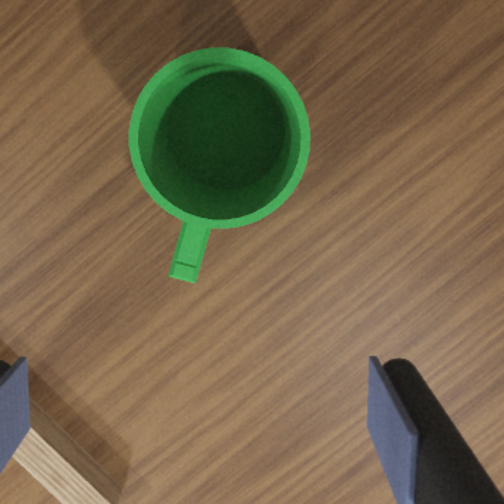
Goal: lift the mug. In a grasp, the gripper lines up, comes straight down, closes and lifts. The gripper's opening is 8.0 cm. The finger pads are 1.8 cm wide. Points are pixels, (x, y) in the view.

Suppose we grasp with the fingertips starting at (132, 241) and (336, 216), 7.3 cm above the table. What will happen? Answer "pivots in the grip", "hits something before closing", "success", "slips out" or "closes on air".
slips out
